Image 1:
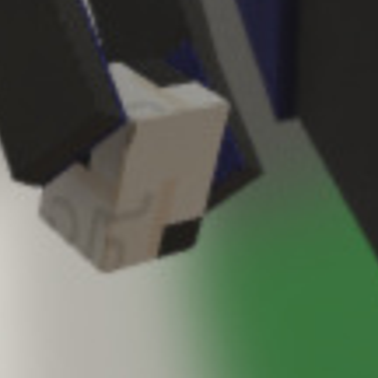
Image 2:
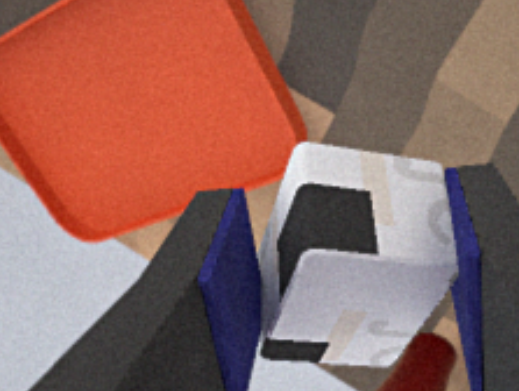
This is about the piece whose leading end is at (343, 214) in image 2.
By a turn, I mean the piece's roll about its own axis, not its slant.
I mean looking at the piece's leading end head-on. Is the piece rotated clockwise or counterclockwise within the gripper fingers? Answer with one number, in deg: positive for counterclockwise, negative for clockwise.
+23
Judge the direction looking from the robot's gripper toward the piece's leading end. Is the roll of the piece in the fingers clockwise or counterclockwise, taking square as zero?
Clockwise
